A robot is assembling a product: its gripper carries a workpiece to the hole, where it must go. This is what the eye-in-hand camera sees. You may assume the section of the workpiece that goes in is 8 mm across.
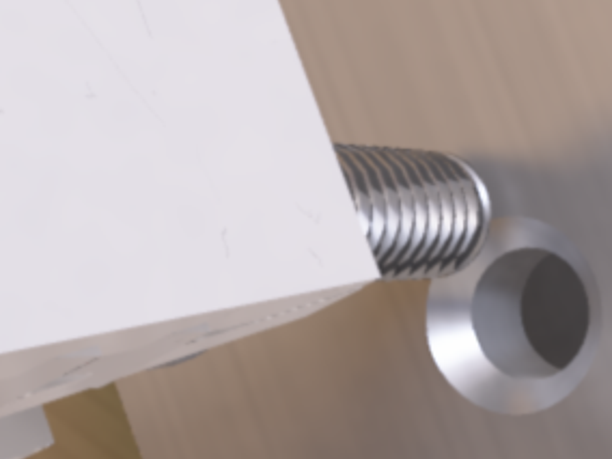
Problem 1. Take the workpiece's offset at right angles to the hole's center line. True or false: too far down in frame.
False
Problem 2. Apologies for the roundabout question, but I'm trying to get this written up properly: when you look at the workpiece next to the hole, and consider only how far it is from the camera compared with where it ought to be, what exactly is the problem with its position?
It's too far from the camera
